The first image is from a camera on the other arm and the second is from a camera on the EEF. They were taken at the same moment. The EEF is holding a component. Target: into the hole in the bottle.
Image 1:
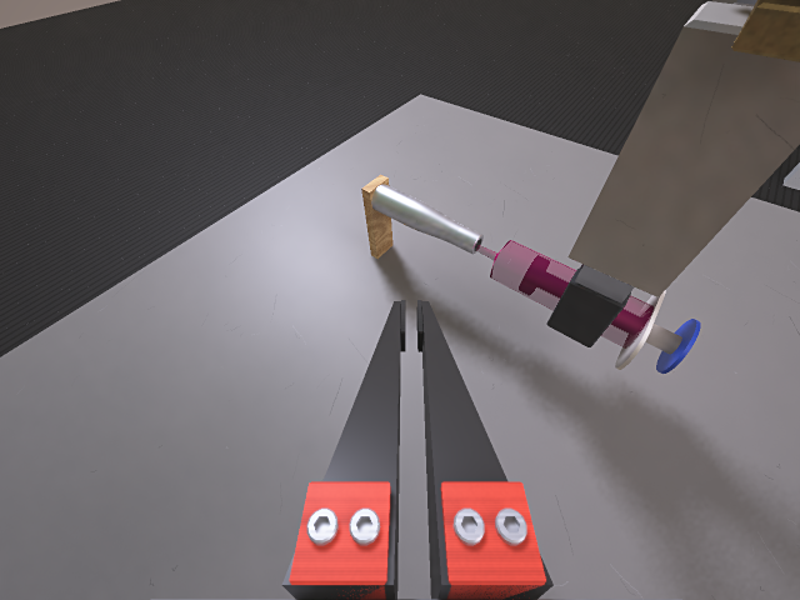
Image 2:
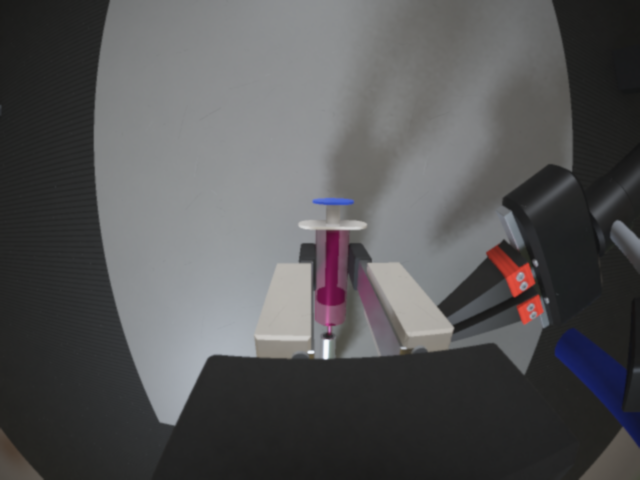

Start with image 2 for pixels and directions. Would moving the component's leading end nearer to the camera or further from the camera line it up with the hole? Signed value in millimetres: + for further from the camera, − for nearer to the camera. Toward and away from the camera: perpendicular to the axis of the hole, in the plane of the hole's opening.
-1
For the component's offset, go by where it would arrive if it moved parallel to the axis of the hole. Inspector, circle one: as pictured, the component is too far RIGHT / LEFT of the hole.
Right
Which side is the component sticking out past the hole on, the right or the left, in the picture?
right
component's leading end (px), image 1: (478, 248)
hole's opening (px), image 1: (478, 244)
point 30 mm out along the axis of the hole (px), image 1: (530, 270)
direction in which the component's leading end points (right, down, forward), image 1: [-0.79, -0.48, 0.38]
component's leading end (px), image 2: (329, 334)
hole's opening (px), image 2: (327, 335)
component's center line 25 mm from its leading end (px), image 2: (330, 304)
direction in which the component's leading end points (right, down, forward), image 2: [0.00, 0.97, 0.24]
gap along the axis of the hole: 1 mm
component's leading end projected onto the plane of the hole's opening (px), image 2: (329, 335)
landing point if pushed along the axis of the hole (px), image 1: (476, 247)
